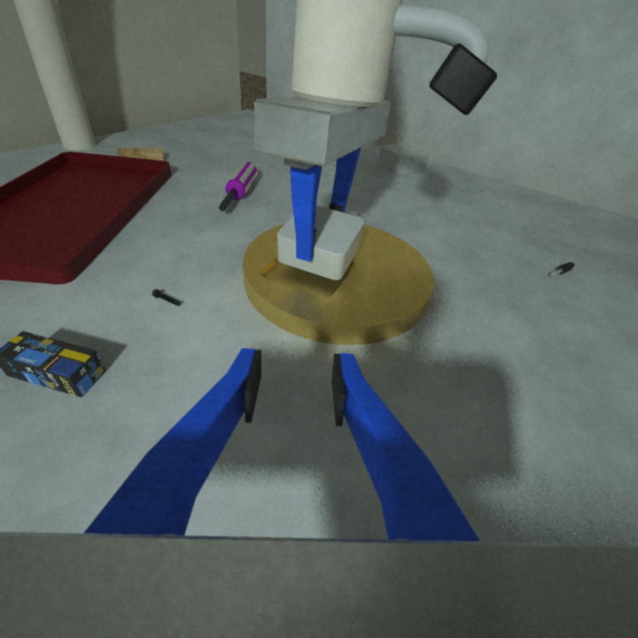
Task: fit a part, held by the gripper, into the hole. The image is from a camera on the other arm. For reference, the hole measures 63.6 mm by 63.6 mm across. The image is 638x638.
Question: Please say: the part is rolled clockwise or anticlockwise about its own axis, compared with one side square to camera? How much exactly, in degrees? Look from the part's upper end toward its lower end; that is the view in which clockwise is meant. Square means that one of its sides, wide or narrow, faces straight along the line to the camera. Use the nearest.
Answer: Clockwise, 20°
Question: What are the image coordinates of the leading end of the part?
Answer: (320, 252)
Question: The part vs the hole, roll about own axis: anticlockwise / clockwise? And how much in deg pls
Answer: Anticlockwise, 4°
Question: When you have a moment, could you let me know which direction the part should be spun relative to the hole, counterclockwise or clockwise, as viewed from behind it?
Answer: Clockwise
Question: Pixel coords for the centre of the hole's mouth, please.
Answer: (309, 268)
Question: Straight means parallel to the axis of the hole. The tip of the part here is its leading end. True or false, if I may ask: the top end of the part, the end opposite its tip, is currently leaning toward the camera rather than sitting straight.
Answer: True
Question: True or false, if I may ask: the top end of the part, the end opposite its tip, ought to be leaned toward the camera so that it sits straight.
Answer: False
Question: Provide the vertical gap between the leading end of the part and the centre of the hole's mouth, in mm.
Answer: 6 mm
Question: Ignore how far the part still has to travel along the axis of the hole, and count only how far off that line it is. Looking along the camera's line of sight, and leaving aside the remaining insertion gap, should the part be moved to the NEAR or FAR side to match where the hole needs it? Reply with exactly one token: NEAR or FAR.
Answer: NEAR
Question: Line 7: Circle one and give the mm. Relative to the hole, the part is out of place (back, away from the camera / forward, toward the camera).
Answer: Back, away from the camera, 18 mm
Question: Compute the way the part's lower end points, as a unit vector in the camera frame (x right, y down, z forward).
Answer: [-0.07, 0.67, 0.74]
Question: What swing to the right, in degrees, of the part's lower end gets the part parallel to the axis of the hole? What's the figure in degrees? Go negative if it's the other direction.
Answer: -1
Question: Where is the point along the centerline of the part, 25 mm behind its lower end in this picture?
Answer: (322, 227)
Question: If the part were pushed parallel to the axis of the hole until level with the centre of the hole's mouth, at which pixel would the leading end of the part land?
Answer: (319, 257)
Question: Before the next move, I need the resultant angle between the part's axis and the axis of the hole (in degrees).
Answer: 6°
